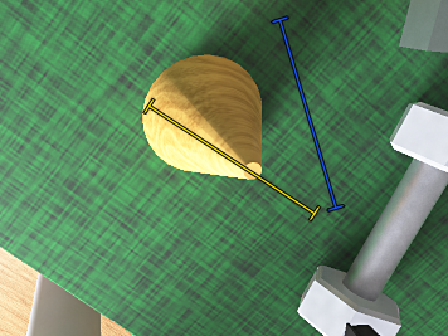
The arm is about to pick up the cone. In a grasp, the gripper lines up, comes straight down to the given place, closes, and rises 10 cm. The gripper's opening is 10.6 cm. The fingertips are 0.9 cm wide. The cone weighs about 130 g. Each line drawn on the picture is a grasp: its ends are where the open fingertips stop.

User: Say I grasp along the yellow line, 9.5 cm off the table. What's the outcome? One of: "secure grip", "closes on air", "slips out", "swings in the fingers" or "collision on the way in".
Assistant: secure grip
